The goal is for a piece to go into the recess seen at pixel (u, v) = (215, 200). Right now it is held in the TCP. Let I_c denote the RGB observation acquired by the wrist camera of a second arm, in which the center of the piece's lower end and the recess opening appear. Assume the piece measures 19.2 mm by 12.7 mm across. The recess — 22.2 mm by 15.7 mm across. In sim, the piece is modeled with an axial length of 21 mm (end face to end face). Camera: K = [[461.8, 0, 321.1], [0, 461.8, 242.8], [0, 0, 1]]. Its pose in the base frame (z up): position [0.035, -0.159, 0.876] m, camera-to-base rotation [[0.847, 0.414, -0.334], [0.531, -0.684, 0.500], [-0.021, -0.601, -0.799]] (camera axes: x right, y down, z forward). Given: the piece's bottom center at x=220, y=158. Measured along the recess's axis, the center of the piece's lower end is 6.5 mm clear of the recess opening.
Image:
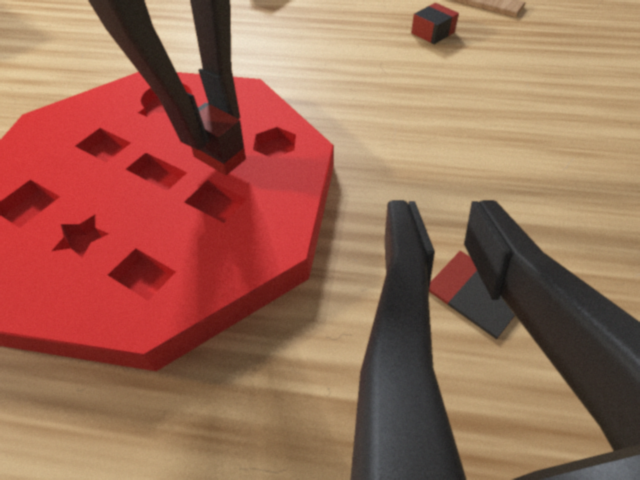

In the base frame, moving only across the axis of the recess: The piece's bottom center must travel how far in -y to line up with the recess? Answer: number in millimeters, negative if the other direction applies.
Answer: +16.3
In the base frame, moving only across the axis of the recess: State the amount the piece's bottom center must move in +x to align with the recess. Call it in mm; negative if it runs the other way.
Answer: +9.4
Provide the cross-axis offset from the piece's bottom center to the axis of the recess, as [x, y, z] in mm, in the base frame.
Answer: [9.4, -16.3, 0.0]
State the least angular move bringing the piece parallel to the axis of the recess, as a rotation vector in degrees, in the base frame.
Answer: [1, -2, 0]
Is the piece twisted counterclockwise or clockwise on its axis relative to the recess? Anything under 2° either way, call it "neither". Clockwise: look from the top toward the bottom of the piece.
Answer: clockwise
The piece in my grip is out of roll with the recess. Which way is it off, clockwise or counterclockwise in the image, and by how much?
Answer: Clockwise, by 4°.
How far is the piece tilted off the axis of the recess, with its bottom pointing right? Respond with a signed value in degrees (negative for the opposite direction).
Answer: -2
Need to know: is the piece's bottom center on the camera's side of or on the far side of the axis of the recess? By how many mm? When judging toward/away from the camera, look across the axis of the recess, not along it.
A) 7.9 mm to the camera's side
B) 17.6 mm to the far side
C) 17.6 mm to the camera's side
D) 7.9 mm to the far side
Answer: B
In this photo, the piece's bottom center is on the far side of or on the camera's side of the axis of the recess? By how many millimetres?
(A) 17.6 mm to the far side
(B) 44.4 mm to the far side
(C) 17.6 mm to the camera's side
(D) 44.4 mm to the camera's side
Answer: A
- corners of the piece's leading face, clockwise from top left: x=193, y=157, x=214, y=141, x=246, y=159, x=226, y=176
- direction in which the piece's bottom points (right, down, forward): [-0.02, 0.60, 0.80]
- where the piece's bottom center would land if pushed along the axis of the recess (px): x=222, y=169
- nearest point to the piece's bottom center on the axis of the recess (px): x=212, y=189
